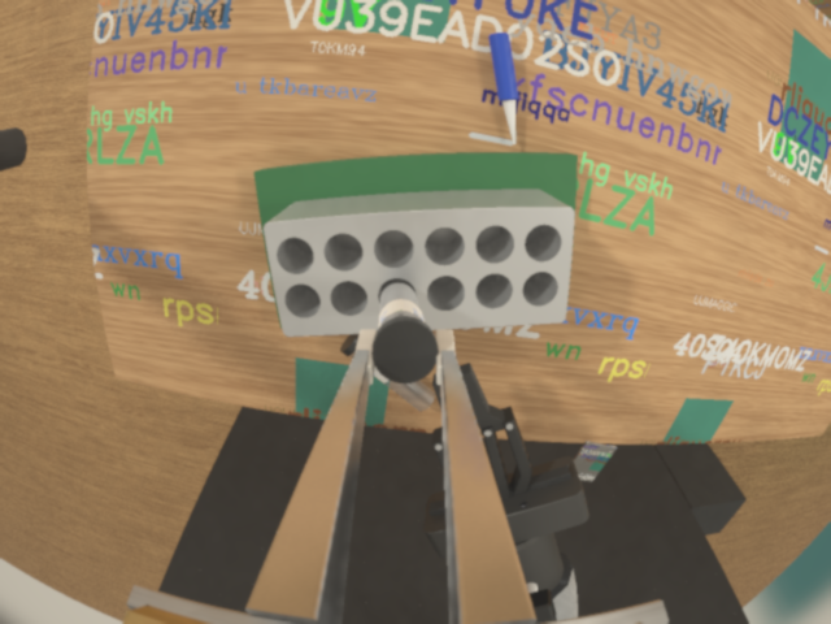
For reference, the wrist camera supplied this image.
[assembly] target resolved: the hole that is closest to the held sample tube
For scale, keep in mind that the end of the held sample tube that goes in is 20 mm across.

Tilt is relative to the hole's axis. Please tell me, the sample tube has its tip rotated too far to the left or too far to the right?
Too far to the left.
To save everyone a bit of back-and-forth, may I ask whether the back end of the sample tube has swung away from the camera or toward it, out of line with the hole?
Toward
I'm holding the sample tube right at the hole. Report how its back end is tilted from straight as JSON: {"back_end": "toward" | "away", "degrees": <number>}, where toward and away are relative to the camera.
{"back_end": "toward", "degrees": 12}
